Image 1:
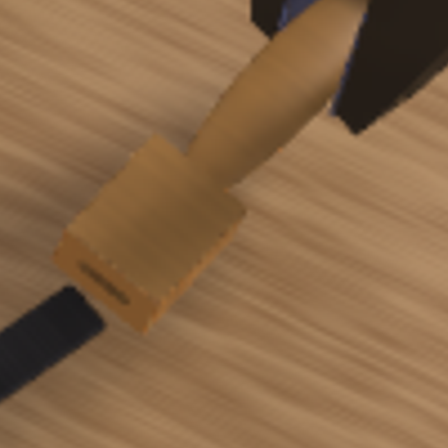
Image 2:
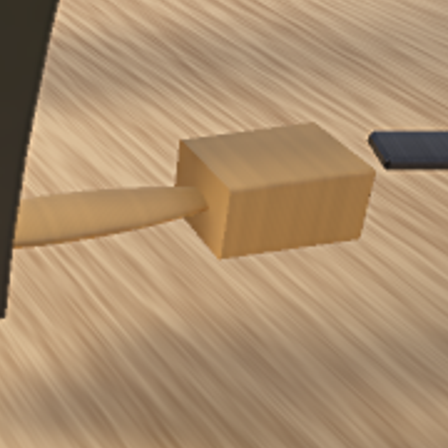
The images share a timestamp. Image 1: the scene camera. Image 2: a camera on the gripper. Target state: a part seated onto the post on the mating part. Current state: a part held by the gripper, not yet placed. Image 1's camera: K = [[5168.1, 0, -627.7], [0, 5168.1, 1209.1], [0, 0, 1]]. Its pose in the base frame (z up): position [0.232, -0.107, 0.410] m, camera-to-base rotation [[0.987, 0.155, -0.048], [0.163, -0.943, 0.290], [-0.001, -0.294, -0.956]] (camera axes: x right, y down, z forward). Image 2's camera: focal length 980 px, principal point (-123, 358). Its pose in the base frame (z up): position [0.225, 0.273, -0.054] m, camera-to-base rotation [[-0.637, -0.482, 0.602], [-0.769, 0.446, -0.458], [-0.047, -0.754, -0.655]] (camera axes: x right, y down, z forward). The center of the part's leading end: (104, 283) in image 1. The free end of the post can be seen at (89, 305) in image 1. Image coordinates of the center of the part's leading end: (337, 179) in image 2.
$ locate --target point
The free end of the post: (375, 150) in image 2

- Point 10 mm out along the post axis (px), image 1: (158, 256)
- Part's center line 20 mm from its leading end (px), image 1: (213, 164)
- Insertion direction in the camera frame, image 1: [-0.80, 0.57, -0.18]
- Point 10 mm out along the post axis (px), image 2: (284, 150)
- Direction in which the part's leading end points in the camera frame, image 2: [0.99, -0.15, 0.06]
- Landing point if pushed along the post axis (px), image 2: (374, 178)
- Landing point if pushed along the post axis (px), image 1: (75, 303)
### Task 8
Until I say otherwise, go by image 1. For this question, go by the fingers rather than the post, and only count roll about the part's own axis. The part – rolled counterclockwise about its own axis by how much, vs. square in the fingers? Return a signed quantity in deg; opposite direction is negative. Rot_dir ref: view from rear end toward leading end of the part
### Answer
5
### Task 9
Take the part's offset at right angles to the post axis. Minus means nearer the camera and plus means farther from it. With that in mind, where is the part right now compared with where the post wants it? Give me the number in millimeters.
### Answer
+3.0 mm
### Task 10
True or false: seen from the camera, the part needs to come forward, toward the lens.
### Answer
True
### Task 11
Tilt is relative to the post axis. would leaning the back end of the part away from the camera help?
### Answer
no
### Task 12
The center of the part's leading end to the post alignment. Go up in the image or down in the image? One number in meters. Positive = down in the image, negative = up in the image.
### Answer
0.0011
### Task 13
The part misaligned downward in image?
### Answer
No
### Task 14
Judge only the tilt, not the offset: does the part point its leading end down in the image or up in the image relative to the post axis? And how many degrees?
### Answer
11 deg down
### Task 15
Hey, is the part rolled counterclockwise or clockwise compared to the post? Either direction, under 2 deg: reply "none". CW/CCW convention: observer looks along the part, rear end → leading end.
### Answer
Counterclockwise
